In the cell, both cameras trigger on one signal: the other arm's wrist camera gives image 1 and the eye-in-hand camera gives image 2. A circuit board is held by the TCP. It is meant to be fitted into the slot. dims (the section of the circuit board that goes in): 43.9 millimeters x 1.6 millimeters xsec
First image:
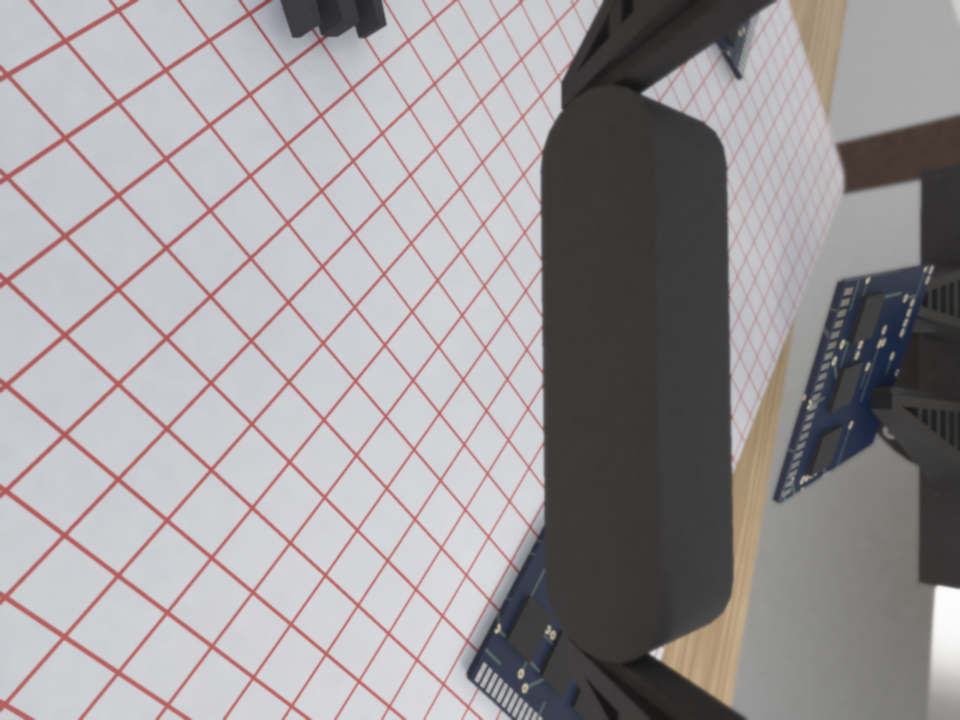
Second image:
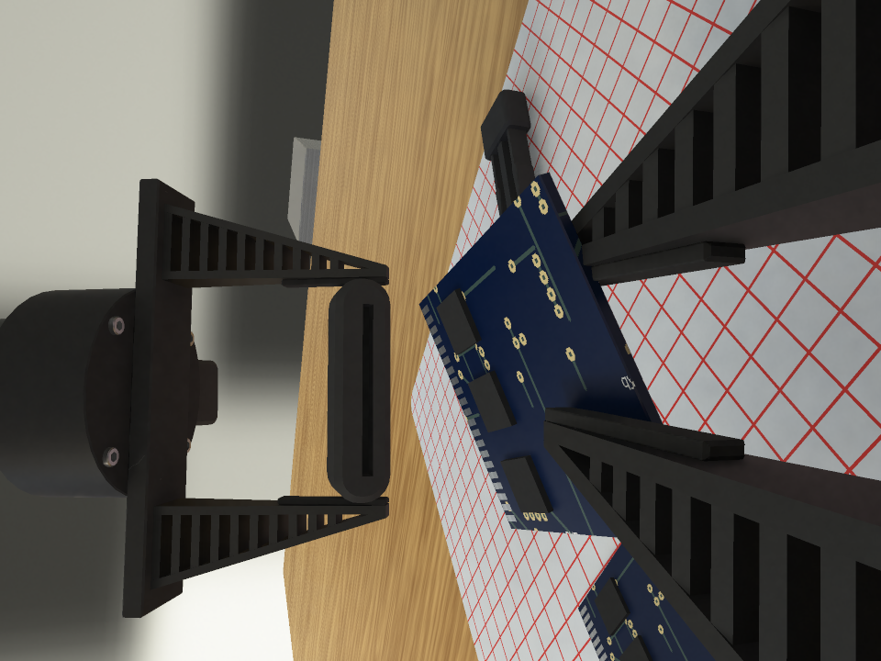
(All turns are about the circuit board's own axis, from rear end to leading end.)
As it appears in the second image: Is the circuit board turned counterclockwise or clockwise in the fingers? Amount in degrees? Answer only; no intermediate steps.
20° counterclockwise

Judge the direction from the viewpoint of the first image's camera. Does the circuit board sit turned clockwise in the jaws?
Yes

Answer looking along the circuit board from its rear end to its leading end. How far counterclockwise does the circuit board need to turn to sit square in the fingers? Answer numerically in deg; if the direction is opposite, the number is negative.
-20

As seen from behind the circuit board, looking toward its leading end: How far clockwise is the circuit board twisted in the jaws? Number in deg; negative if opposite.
-20
